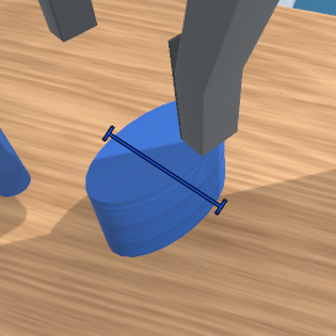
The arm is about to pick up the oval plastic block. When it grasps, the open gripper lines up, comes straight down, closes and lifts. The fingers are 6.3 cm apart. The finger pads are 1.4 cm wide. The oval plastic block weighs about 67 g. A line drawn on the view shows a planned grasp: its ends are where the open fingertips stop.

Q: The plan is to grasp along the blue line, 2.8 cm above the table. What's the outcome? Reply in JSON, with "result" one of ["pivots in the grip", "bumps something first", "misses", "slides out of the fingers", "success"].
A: {"result": "success"}
